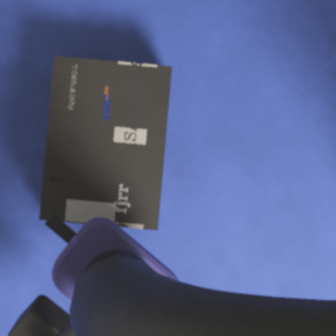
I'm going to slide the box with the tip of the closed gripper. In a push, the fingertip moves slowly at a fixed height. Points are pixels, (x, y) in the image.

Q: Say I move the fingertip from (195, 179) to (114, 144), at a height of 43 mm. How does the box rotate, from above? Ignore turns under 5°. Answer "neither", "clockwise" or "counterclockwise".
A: neither
